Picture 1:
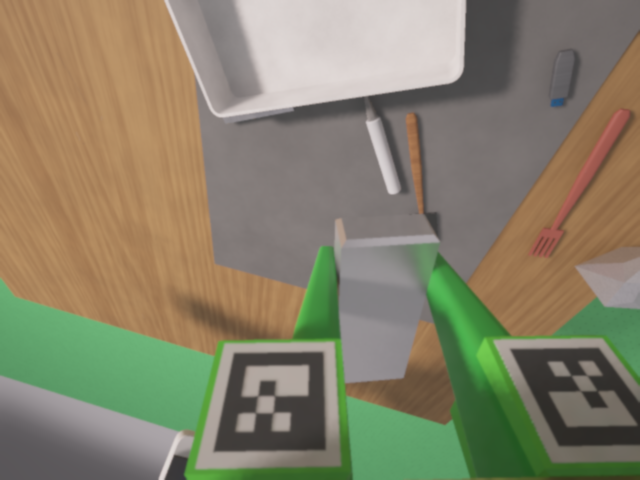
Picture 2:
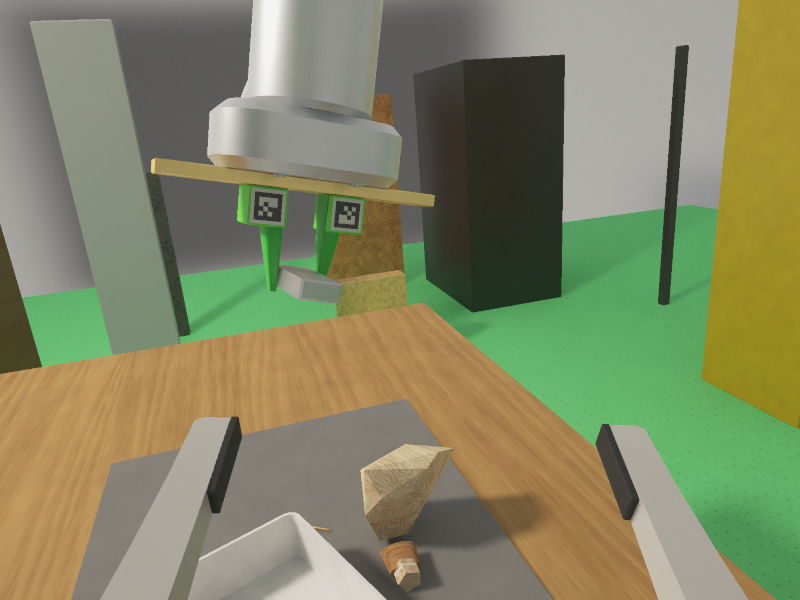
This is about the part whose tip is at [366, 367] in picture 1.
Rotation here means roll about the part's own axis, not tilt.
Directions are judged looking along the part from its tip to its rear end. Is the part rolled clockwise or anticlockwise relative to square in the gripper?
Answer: Clockwise

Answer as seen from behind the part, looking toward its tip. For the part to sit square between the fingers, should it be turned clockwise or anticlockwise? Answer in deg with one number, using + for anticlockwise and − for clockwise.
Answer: -4

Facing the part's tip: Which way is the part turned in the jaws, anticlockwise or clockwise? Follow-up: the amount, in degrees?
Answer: Clockwise, 4°
